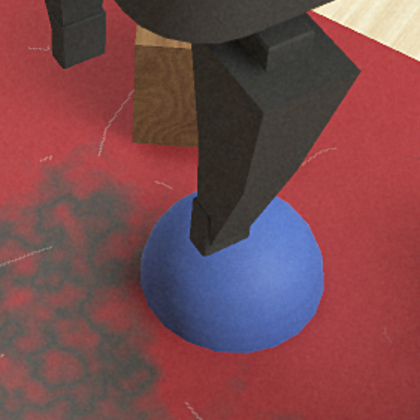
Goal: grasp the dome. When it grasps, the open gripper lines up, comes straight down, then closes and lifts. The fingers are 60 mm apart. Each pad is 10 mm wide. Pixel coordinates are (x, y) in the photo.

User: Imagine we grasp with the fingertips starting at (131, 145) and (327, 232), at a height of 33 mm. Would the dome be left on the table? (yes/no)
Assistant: yes
